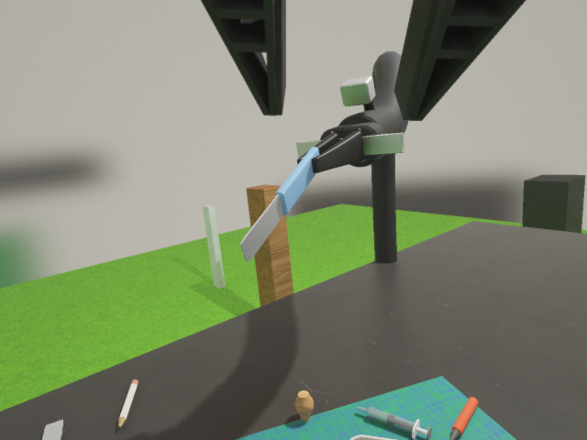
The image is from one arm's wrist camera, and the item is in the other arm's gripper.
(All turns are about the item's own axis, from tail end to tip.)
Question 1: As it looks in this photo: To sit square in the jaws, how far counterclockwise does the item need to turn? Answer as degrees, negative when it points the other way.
8
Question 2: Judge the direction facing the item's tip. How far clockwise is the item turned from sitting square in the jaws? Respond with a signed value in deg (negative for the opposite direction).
8
